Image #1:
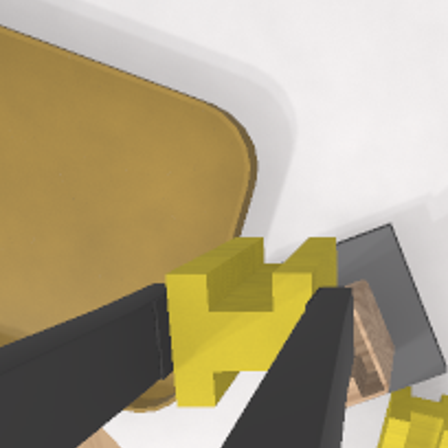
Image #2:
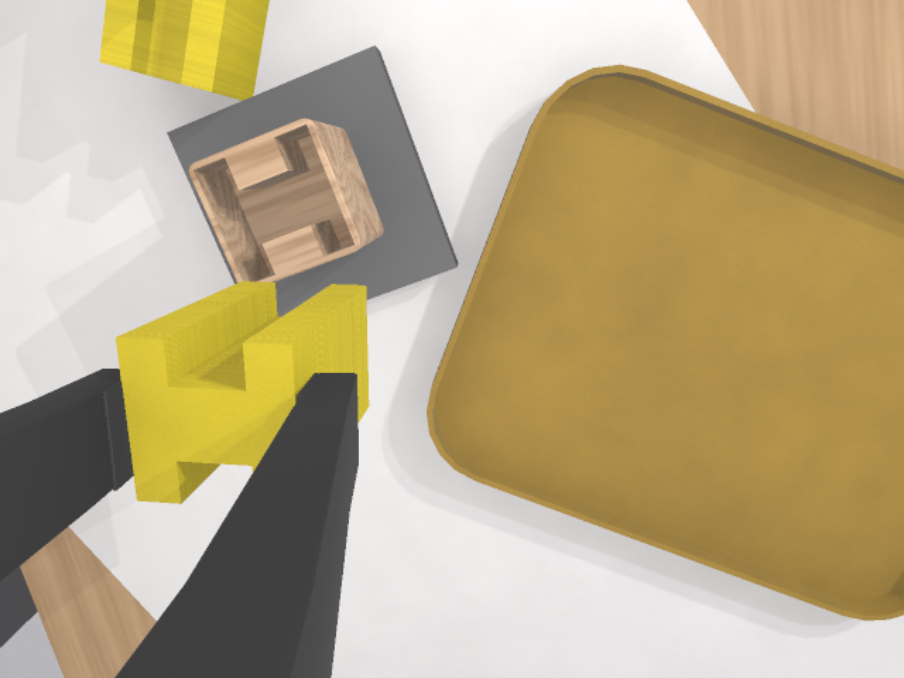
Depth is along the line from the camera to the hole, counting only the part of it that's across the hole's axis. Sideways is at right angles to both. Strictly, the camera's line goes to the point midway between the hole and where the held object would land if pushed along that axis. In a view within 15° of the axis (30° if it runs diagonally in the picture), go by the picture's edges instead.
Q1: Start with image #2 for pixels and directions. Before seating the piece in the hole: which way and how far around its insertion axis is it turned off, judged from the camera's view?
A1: clockwise 21°
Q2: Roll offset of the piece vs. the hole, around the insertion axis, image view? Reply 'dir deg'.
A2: cw 21
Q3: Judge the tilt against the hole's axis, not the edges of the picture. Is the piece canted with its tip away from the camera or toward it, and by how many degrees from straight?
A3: Tip toward the camera, 3°
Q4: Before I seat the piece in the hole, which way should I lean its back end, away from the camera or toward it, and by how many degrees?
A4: Toward the camera, by 3 degrees.
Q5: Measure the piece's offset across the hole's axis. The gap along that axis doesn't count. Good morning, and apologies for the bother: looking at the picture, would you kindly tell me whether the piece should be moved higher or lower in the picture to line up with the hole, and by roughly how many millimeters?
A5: Higher, by 42 mm
